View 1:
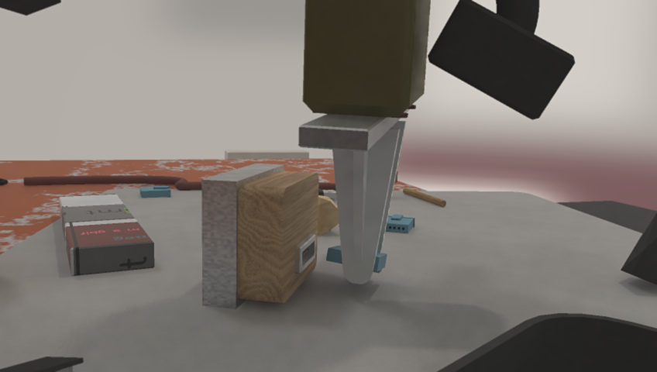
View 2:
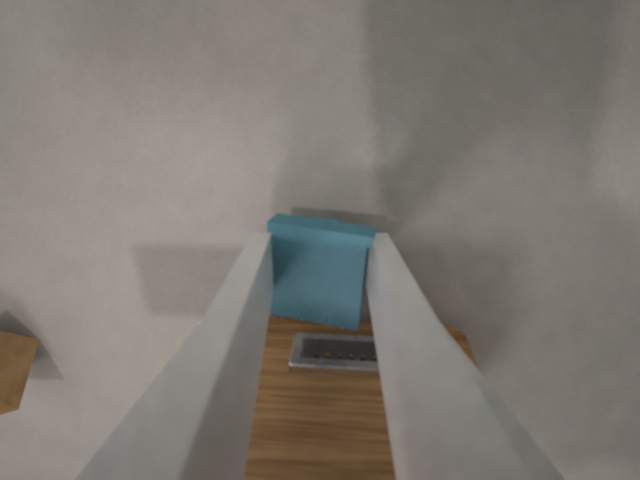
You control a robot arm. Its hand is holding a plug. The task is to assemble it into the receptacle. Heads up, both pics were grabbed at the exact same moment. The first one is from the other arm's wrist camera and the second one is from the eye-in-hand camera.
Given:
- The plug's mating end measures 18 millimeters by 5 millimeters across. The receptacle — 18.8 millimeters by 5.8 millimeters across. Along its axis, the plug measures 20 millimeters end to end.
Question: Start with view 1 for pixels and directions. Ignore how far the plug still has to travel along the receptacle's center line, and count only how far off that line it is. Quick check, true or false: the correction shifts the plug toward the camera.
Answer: True

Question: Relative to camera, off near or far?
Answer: Far

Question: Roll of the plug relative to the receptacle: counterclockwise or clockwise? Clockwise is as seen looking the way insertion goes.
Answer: Clockwise

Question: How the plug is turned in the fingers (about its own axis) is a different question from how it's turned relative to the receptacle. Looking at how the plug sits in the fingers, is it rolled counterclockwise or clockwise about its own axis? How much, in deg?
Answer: Clockwise, 15°

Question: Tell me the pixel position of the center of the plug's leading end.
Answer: (332, 252)

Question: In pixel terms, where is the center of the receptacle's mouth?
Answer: (308, 253)

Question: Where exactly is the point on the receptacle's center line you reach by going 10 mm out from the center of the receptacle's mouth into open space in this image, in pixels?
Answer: (333, 255)

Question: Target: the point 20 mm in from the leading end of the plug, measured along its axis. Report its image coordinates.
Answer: (382, 262)

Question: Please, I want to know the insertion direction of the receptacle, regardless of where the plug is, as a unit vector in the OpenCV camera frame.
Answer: [-0.98, -0.06, 0.21]

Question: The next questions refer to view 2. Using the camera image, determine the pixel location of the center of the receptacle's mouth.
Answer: (345, 349)

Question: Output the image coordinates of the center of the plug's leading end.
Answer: (315, 316)

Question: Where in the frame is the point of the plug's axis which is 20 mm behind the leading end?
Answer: (321, 225)

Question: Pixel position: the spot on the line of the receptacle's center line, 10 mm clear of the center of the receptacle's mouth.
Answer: (346, 312)

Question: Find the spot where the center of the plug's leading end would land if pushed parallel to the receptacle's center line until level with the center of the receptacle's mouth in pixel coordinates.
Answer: (316, 346)

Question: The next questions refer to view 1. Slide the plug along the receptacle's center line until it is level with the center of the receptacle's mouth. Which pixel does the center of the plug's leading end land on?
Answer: (312, 250)
